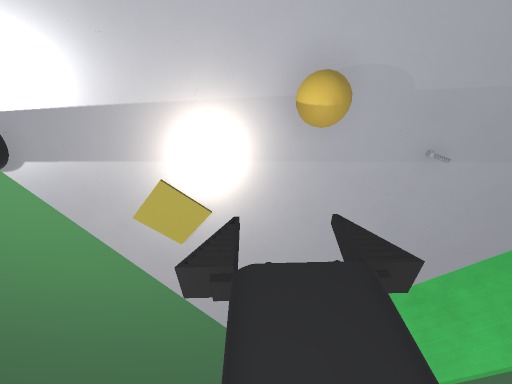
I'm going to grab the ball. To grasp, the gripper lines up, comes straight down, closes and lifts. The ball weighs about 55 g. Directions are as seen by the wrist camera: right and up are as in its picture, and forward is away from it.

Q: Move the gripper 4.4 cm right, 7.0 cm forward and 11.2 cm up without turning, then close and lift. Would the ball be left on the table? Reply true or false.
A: false

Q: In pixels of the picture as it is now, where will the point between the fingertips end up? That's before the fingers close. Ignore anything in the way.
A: (318, 108)

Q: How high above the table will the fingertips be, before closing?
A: 2.3 cm

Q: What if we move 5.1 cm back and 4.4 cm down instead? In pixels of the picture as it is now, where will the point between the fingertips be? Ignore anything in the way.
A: (297, 312)

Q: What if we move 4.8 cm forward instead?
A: (279, 213)

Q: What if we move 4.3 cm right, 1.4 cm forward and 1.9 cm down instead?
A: (335, 240)

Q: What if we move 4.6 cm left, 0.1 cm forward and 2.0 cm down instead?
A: (226, 245)

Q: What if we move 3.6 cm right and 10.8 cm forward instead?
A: (302, 209)

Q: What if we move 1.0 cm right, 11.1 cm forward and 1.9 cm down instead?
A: (282, 224)

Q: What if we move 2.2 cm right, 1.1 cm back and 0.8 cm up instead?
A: (317, 211)

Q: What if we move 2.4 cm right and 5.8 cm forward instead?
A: (301, 212)
